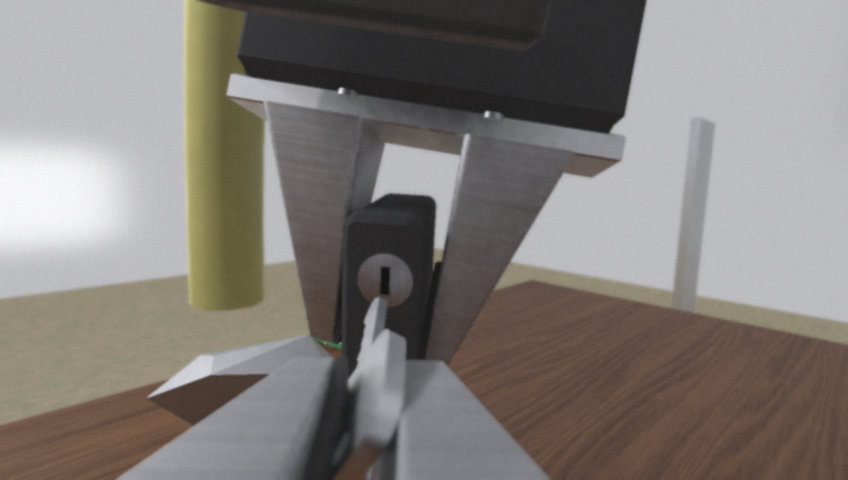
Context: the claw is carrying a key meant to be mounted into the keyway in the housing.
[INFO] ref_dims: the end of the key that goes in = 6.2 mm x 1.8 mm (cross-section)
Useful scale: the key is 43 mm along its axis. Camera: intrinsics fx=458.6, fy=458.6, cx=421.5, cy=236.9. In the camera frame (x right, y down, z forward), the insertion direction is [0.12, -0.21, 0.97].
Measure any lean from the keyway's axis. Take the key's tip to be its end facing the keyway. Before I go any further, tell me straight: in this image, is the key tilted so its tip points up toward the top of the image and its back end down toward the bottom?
Yes
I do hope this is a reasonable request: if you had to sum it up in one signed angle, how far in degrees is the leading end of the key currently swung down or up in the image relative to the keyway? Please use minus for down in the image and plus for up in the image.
+8.1°
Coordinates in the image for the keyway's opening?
(385, 280)
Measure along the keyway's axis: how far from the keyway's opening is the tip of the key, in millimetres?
7 mm
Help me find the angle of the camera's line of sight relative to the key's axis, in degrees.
28.9
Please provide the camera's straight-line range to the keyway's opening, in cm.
10.0 cm
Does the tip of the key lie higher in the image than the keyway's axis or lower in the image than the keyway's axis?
lower
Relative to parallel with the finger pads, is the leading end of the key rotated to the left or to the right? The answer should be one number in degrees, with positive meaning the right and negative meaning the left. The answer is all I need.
0.0
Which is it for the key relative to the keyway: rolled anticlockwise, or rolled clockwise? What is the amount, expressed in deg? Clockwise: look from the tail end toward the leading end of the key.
29.5 deg clockwise
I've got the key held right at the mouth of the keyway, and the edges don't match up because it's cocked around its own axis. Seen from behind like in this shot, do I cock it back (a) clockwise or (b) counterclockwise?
b
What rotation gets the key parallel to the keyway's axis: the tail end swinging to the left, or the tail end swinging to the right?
left
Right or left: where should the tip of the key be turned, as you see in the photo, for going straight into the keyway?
right
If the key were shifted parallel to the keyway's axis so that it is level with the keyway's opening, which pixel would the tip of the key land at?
(383, 292)
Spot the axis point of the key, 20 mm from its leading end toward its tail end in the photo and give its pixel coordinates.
(366, 363)
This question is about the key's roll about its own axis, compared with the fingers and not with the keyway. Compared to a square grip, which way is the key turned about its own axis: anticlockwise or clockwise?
clockwise
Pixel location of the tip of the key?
(376, 303)
